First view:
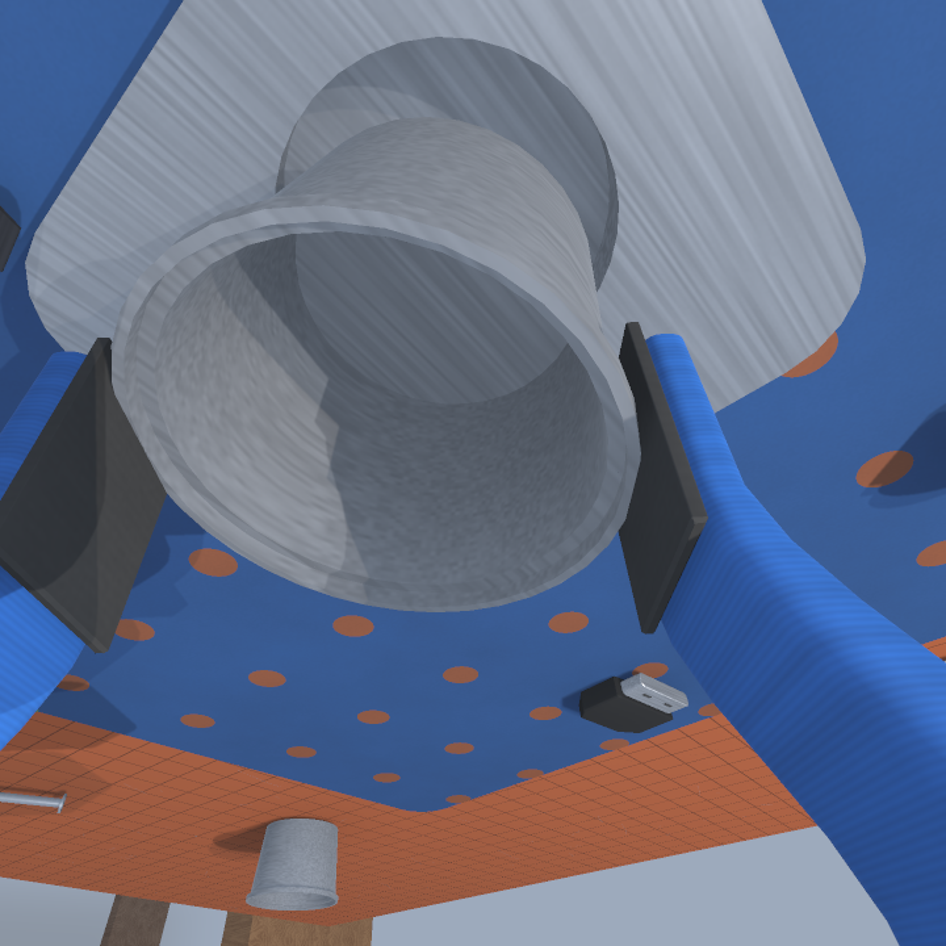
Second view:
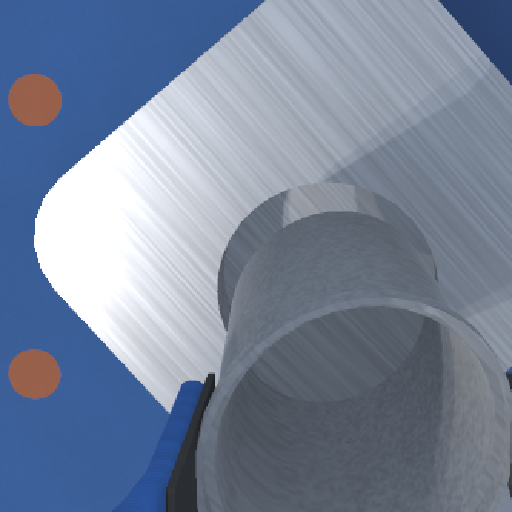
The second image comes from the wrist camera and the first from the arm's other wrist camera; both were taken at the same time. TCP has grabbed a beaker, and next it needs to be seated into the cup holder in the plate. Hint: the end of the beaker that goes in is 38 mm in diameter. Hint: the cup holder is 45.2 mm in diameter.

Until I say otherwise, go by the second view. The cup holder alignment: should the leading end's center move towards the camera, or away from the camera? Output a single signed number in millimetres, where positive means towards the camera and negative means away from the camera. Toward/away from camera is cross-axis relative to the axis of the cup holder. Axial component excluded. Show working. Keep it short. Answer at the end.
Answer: The second view: leading end at [332, 307], cup holder at [327, 290]
The first view: leading end at [438, 285], cup holder at [448, 240]
Let g be the gap along the axis, d the offset away from the second view's camera, and s the offset to the right in the second view
s ≈ 1.2 mm
In the second view it looks 2.9 mm out along the axis: 0.52 g + 0.85 d - 0.01 s = 2.9
In the first view it looks 5.3 mm out along the axis: 0.42 g - 0.91 d - 0.05 s = 5.3
Solving: g = 8.7 mm, d = -1.9 mm
Answer: -1.9

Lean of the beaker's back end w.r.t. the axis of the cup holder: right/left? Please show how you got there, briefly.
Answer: Leading end at [332, 307]
30 mm back along its center line: [358, 436]
If it were straight, that would be at [323, 437]
The difference has a component of 35.1 px right
At about 6.97 px/mm, that's 35.1 / 6.97 = 5.0 mm
Its back end leans asin(5.0 / 30) = 10° that way, so its leading end points left
Answer: Right
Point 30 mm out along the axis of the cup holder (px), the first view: [450, 375]
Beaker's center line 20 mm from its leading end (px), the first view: [405, 379]
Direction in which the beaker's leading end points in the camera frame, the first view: [0.14, -0.70, 0.70]
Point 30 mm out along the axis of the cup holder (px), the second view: [318, 403]
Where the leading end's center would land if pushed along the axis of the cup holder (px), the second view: [334, 281]
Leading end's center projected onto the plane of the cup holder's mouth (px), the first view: [438, 254]

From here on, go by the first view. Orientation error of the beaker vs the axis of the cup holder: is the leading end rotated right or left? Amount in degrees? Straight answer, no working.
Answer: 10 degrees right

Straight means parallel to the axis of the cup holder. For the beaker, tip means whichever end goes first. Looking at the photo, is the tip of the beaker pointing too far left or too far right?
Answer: It's pointing too far right.
